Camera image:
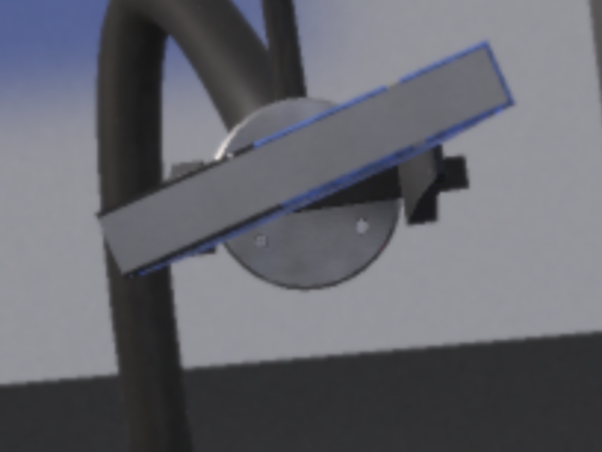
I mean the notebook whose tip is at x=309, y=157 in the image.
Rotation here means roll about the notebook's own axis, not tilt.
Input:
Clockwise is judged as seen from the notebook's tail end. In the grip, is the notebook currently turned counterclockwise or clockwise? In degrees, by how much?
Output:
16° clockwise
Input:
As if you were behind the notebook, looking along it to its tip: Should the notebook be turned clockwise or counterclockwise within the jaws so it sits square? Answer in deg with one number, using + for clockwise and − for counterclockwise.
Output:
-16
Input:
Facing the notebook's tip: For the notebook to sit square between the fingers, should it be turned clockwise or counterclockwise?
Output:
clockwise
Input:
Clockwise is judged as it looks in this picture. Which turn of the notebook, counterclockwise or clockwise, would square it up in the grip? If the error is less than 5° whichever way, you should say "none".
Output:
clockwise
